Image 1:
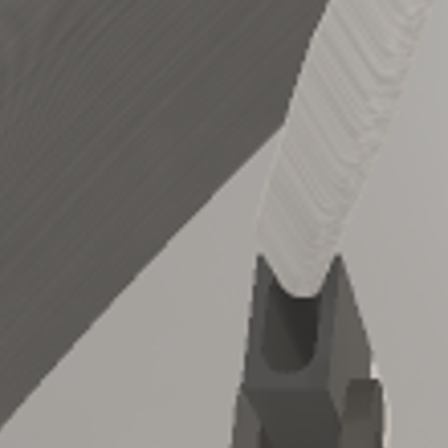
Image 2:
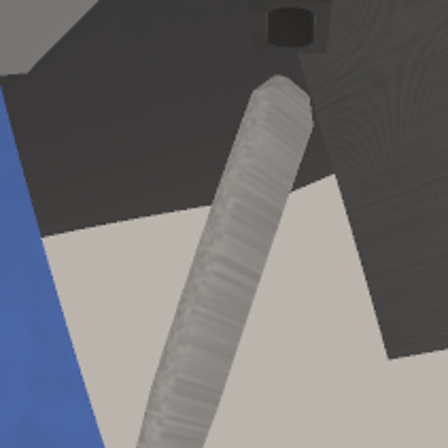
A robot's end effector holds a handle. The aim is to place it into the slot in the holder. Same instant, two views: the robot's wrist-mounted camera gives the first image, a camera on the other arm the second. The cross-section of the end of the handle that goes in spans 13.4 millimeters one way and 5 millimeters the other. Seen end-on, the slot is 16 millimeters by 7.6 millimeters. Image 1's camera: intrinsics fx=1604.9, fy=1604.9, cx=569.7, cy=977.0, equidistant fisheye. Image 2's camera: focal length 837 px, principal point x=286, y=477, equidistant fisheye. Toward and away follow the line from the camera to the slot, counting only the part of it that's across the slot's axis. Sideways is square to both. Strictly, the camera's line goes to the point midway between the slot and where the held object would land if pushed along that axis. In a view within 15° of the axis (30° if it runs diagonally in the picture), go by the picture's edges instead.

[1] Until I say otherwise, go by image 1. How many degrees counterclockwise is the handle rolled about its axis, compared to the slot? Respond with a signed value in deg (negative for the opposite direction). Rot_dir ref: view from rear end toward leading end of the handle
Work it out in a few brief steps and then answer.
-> Across its leading end, its midline runs from x=268, y=242 to x=297, y=290
Matched to the slot, that would run from x=286, y=239 to x=279, y=293
So it's rolled about 35° counterclockwise
=> 35
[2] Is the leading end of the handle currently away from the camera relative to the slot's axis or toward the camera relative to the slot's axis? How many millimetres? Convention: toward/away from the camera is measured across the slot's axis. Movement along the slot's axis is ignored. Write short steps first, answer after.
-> Image 1: leading end at x=283, y=266, slot at x=291, y=320
Image 2: leading end at x=291, y=87, slot at x=290, y=28
Let g be the gap along the axis, d the offset away from image 1's camera, and s the offset to the right in image 1
s ≈ 1.7 mm
In image 1 it looks 7.3 mm out along the axis: 0.44 g + 0.9 d - 0.01 s = 7.3
In image 2 it looks 9.4 mm out along the axis: 0.92 g + 0.36 d + 0.17 s = 9.4
Solving: g = 8.3 mm, d = 4.1 mm
=> 4.1 mm away
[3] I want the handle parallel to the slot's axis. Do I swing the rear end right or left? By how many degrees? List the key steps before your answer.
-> Leading end at x=283, y=266
50 mm back along its center line: x=349, y=87
If it were straight, that would be at x=203, y=68
The difference has a component of 128.1 px right
At about 9.69 px/mm, that's 128.1 / 9.69 = 13.2 mm
Its rear end leans asin(13.2 / 50) = 15° that way, so its leading end points left
=> 15 degrees left
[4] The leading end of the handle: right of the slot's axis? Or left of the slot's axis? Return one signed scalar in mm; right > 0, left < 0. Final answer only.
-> 1.7
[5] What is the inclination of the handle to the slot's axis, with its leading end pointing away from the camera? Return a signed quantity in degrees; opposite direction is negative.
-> 9
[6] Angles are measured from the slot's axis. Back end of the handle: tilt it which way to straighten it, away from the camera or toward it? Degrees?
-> Away from the camera, 9°
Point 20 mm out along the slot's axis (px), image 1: x=265, y=257
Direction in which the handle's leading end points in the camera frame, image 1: [-0.30, -0.04, 0.95]
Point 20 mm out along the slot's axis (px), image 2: x=289, y=149
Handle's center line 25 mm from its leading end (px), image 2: x=240, y=233
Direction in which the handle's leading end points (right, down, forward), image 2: [0.31, -0.95, -0.09]
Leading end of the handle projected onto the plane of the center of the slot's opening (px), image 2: x=291, y=39
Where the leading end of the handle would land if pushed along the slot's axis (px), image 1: x=293, y=291
